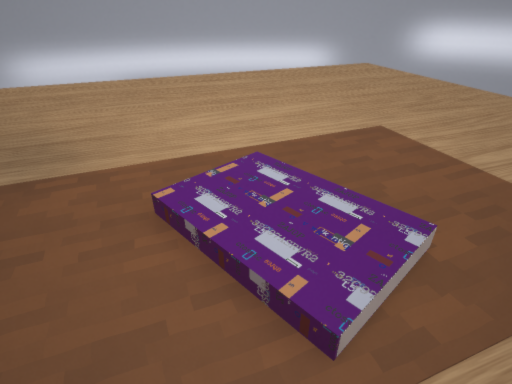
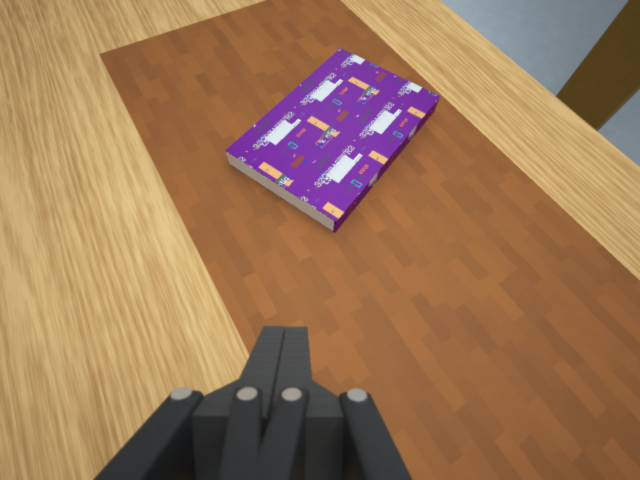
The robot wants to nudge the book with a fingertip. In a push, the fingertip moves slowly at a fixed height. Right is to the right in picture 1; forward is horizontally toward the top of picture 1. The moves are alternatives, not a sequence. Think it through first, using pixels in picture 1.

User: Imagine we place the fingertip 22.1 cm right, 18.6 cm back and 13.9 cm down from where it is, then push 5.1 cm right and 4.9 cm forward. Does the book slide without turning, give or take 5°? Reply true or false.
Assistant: Center of mass: (281, 218)
Path: (267, 336) to (344, 266)
Looking along the push, its line passes 7.0 cm right of the center of mass.
Pushing on the right turns it counterclockwise.
Answer: false

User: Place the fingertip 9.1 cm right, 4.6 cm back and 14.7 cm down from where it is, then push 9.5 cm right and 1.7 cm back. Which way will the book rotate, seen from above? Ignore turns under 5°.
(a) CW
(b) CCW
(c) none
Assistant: Center of mass: (281, 218)
Path: (120, 202) to (223, 212)
Looking along the push, its line passes 0.3 cm left of the center of mass.
That leaves almost no lever to turn it.
Answer: c

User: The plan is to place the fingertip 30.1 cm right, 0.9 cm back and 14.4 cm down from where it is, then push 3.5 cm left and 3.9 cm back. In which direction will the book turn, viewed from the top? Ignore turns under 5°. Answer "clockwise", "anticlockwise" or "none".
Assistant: Center of mass: (281, 218)
Path: (341, 179) to (312, 200)
Looking along the push, its line passes 0.4 cm left of the center of mass.
That leaves almost no lever to turn it.
Answer: none

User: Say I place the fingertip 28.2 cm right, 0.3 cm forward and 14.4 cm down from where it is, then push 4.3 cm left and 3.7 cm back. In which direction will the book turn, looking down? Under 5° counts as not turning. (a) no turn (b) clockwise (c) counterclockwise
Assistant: Center of mass: (281, 218)
Path: (320, 173) to (282, 192)
Looking along the push, its line passes 2.8 cm right of the center of mass.
Pushing on the right turns it counterclockwise.
Answer: c
